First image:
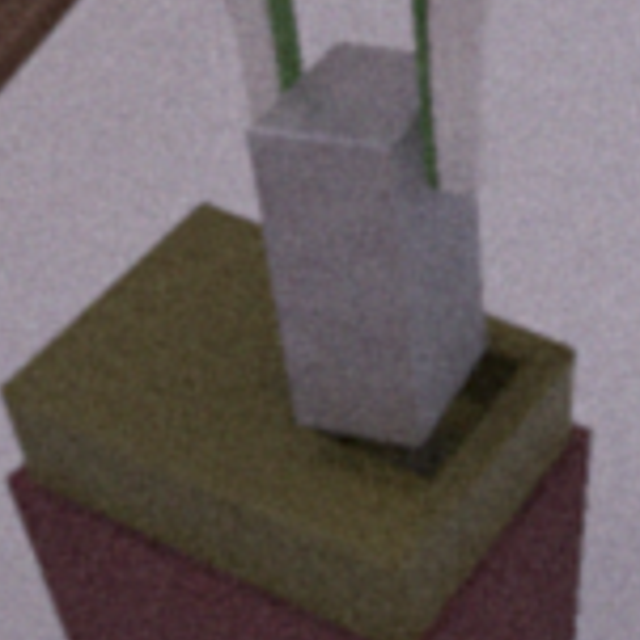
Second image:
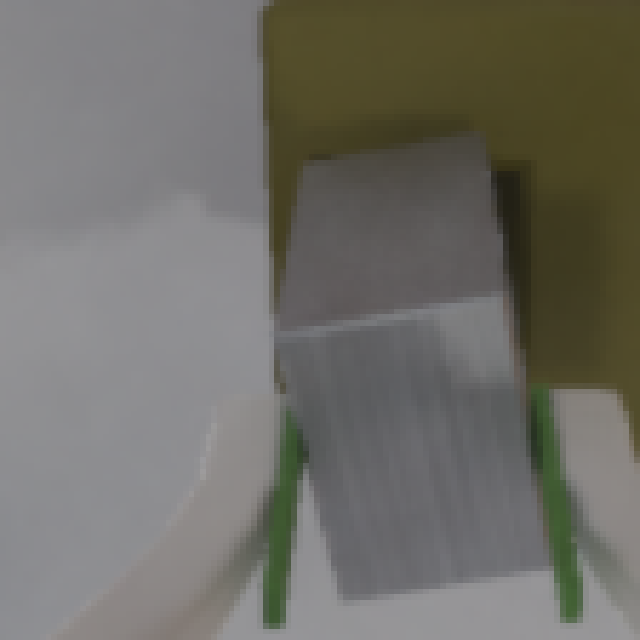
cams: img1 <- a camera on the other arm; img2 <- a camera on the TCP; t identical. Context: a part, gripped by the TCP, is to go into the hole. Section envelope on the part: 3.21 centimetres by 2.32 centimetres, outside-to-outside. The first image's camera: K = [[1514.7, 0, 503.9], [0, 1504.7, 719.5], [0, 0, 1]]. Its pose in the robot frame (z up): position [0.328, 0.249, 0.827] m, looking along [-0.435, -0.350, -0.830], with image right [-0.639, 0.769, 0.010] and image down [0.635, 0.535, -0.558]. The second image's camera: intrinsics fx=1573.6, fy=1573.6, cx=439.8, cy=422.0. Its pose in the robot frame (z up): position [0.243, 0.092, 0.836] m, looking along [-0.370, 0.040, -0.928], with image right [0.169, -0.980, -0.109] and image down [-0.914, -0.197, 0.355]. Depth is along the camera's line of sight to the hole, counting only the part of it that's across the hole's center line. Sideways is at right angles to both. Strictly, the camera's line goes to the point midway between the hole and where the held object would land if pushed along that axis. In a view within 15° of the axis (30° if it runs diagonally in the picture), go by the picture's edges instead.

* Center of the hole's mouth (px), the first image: [415, 385]
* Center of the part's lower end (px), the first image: [394, 386]
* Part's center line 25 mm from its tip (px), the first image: [379, 260]
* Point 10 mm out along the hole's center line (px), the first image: [413, 344]
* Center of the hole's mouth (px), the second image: [420, 299]
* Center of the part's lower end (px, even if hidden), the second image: [416, 261]
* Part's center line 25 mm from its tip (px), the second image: [417, 340]
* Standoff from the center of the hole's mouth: 5.2 mm
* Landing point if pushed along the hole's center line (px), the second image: [421, 251]
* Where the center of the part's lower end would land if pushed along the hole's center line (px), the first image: [395, 407]

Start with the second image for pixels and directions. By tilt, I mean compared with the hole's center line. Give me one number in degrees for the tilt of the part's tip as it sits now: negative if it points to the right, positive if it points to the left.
+9.4°

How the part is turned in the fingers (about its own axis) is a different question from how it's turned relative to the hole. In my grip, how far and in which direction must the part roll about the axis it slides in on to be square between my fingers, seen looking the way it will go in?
9.8° clockwise

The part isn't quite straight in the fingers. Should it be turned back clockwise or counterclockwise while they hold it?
It should be turned back clockwise, 9.8 degrees.

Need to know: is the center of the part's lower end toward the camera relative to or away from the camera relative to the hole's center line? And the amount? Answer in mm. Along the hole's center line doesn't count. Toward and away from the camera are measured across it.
6.2 mm toward

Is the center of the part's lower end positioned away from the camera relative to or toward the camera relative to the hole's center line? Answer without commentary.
Toward

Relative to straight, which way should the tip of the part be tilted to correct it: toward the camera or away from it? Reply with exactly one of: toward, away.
away

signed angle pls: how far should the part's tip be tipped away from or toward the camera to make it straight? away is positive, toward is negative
+3.1°

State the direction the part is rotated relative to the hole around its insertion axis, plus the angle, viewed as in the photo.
counterclockwise, 9.8°

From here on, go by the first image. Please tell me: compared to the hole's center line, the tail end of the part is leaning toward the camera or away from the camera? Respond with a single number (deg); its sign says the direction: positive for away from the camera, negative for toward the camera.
9.6

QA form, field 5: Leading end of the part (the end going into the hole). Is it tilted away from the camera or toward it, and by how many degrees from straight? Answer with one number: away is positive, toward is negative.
-9.6°
